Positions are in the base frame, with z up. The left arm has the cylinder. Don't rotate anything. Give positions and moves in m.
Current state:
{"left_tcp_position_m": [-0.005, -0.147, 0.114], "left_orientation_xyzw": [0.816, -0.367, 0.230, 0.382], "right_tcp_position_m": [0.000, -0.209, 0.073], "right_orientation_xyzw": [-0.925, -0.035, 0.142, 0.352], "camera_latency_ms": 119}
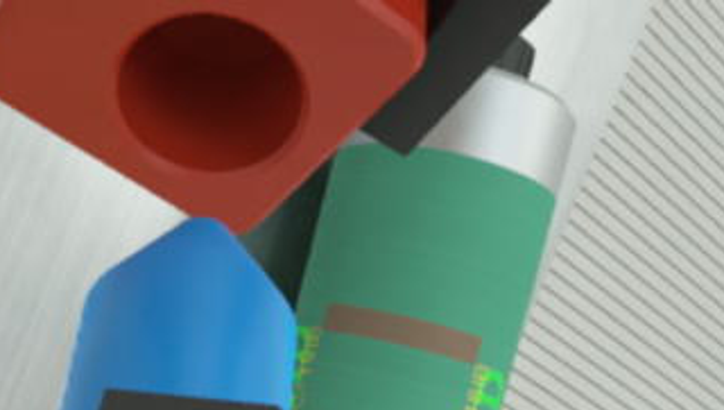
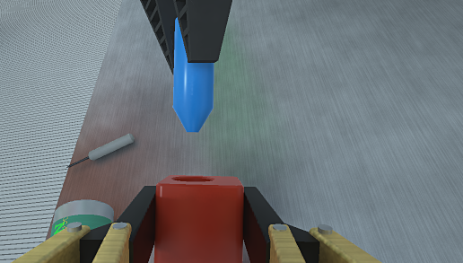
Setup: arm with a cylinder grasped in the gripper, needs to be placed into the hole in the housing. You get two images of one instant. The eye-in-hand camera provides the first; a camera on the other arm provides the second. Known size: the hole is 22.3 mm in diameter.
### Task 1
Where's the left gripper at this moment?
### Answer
[-0.005, -0.147, 0.114]
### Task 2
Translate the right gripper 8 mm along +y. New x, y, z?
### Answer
[0.000, -0.201, 0.073]
